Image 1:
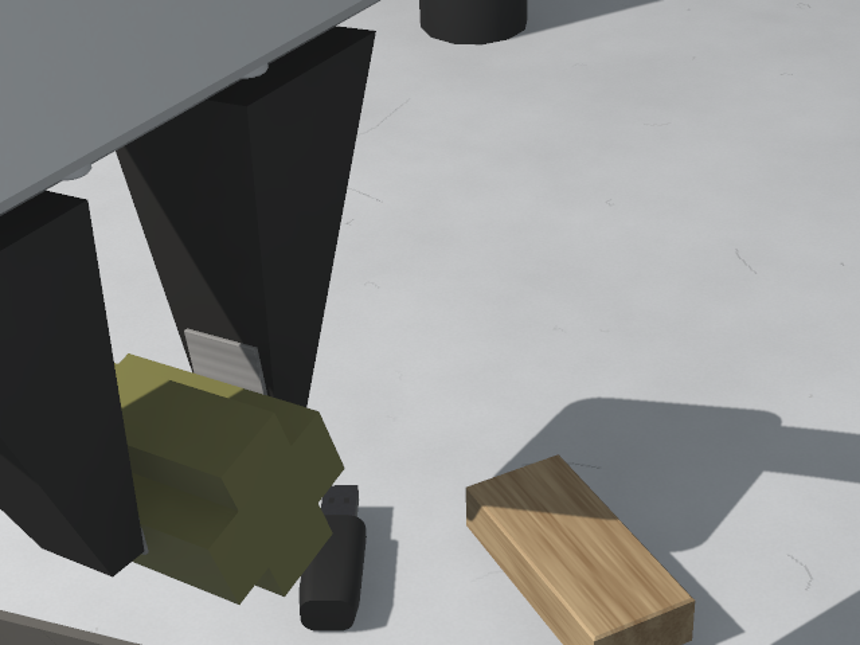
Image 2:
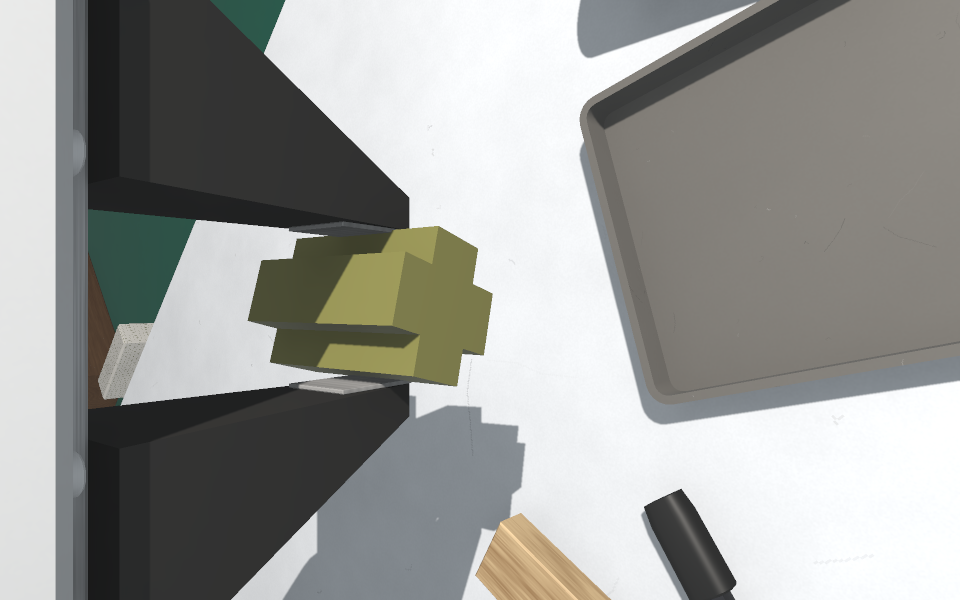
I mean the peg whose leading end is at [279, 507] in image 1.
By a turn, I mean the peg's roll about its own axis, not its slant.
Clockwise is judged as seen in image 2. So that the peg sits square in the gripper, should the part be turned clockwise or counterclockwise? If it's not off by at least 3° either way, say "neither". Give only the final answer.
Counterclockwise
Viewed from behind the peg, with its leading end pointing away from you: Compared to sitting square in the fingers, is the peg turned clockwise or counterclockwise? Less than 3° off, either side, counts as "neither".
Clockwise
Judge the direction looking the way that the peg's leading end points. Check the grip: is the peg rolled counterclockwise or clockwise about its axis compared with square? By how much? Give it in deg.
14.6° clockwise
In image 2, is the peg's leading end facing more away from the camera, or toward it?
Away
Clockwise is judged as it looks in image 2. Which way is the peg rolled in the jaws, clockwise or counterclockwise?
Clockwise
